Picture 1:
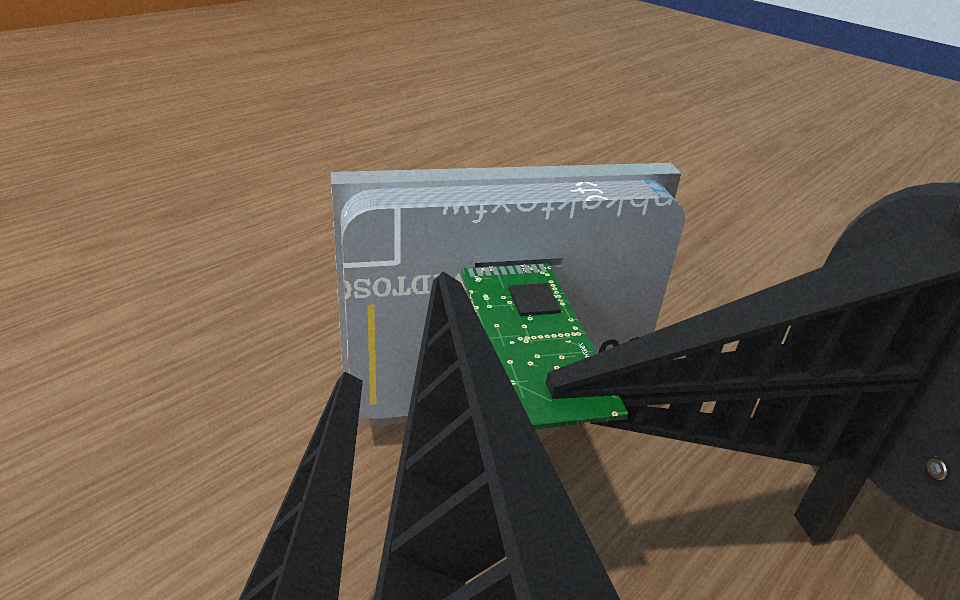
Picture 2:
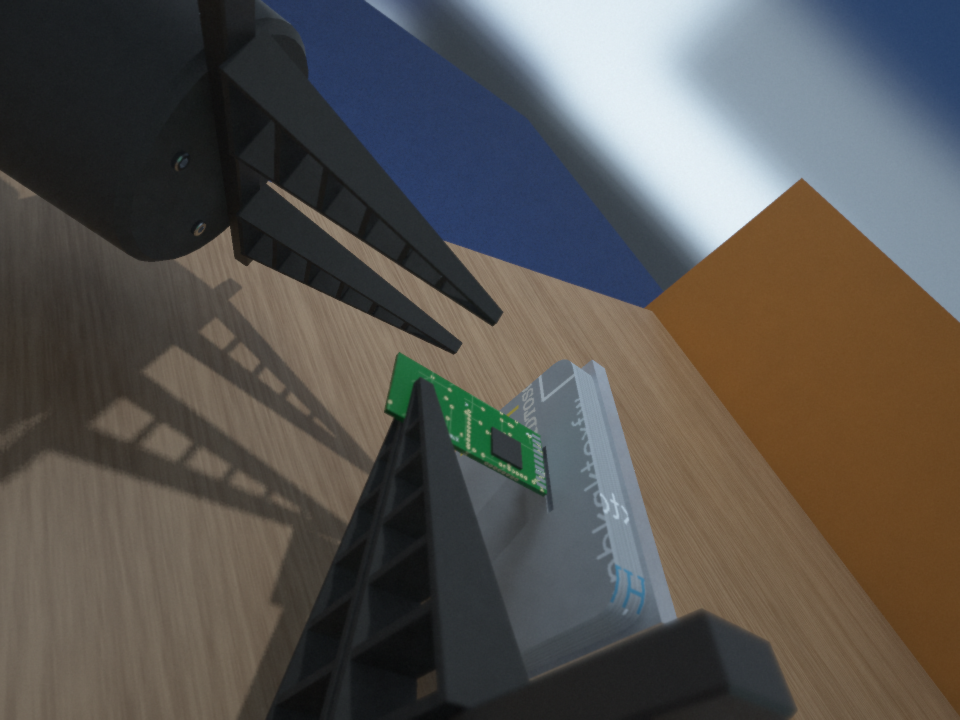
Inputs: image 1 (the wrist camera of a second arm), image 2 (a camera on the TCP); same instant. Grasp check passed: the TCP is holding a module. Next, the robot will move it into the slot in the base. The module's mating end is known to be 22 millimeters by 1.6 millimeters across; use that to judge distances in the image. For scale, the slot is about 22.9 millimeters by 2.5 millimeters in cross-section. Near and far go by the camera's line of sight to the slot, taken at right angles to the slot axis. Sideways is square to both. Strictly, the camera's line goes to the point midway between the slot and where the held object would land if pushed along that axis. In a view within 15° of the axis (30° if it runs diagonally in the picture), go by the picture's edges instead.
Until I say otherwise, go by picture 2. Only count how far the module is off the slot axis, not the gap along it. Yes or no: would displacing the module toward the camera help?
Yes

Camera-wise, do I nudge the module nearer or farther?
nearer

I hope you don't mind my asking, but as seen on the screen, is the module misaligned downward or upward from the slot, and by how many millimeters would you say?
Upward, 3 mm

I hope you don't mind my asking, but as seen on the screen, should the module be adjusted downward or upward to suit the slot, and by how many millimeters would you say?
Downward, 3 mm
